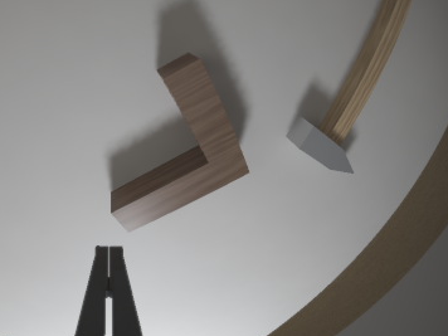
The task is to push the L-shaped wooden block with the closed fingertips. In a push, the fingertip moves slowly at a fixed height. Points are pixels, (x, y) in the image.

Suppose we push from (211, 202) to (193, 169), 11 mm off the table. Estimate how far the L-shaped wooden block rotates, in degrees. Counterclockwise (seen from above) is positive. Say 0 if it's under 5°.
0
